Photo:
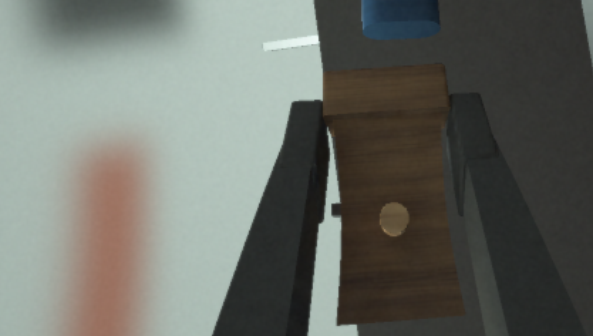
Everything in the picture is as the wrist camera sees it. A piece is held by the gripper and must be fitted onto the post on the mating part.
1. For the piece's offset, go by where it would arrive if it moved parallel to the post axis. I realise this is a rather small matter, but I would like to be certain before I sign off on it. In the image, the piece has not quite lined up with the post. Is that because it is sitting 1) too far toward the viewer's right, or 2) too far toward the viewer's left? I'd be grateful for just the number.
2
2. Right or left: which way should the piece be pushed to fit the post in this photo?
It should be pushed to the right.
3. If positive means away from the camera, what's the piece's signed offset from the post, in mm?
+3 mm
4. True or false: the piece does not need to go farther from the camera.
True
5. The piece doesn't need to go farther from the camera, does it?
No, it doesn't.
